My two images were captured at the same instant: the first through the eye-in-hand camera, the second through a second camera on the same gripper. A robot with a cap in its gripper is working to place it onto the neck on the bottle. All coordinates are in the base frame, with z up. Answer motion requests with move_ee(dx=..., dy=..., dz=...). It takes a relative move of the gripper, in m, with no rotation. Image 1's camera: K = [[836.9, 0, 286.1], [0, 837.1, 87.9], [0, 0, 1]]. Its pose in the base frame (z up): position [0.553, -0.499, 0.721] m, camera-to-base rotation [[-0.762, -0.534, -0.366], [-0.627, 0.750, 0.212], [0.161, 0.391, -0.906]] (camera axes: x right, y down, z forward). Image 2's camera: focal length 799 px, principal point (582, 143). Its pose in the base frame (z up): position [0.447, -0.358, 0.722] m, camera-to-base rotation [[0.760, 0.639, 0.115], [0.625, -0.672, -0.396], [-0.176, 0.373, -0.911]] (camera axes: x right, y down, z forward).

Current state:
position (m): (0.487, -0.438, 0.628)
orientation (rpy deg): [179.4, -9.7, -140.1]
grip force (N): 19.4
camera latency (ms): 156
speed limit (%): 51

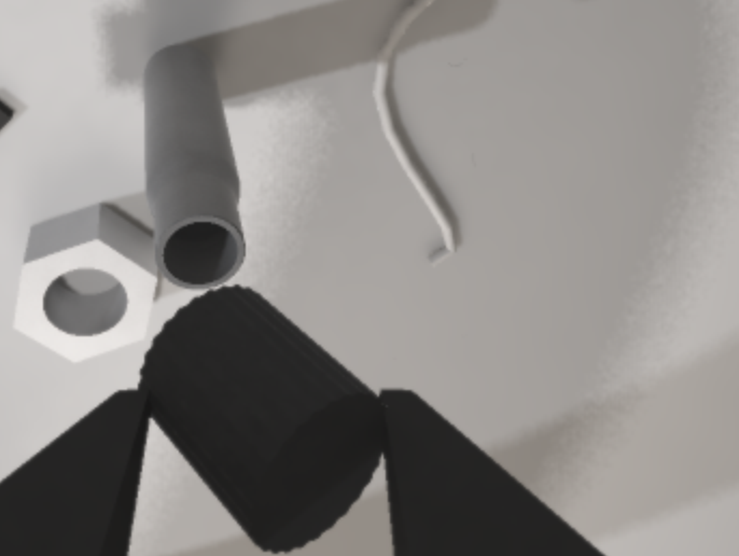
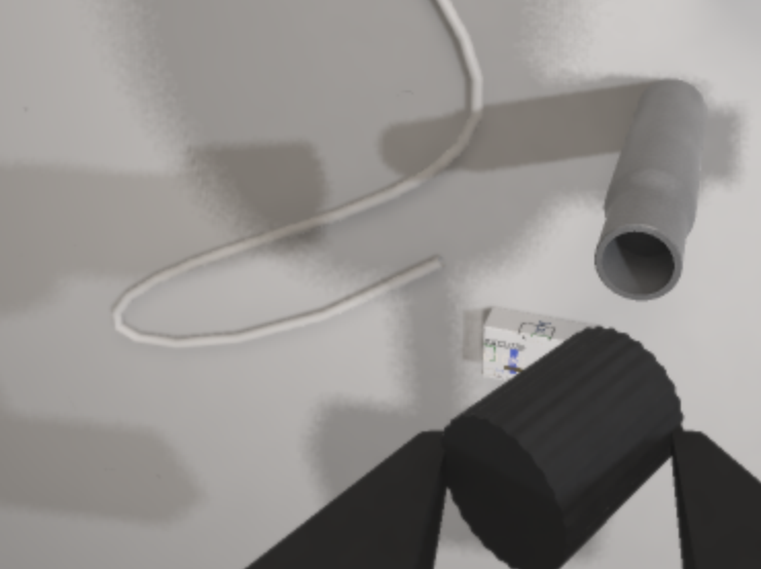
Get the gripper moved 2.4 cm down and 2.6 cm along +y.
move_ee(dx=0.000, dy=0.026, dz=-0.024)
